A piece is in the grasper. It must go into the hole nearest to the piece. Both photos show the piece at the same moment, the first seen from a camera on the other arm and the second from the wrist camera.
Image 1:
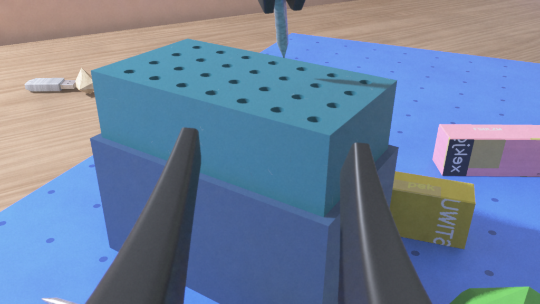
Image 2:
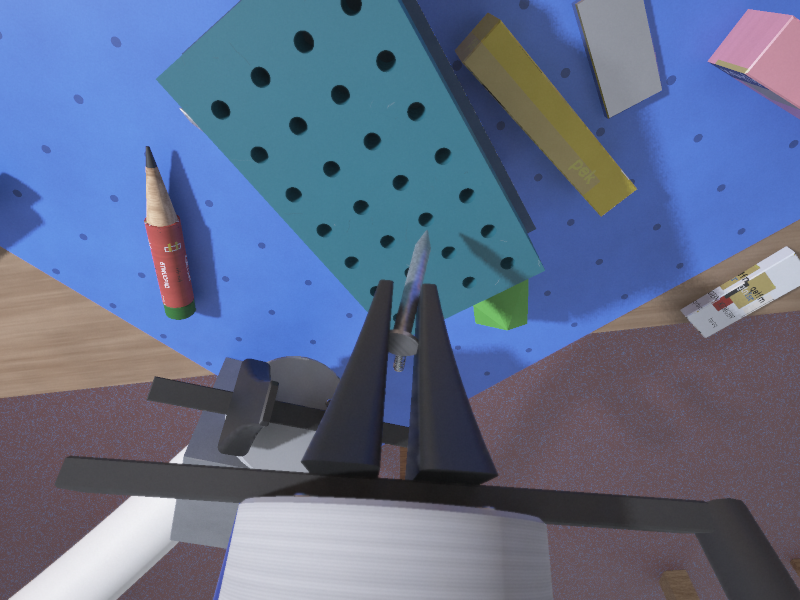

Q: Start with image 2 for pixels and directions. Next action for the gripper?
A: Swing the piece's tail end 14.2° to the right and 13.1° toward the viewer, pivoting on its tip. Shift the piece 0.8 mm away from the viewer. Then guide it straight in.
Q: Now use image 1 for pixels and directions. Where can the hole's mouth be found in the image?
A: (284, 78)
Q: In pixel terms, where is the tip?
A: (283, 57)
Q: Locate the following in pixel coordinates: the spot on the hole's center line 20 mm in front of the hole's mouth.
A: (285, 30)
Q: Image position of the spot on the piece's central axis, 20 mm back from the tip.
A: (280, 13)
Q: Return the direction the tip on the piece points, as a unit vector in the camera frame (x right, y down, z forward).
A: [0.08, 0.69, 0.72]
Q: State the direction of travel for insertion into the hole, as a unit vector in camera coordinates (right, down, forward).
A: [-0.01, 0.88, 0.47]
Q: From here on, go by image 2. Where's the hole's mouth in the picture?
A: (426, 219)
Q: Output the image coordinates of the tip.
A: (427, 230)
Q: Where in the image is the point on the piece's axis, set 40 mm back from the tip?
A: (399, 341)
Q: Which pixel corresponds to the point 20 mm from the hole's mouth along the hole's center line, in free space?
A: (430, 252)
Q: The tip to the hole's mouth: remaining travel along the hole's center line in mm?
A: 8.7 mm
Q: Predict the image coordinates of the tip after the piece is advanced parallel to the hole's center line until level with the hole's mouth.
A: (425, 217)
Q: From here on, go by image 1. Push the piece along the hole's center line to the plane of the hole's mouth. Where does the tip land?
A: (283, 77)
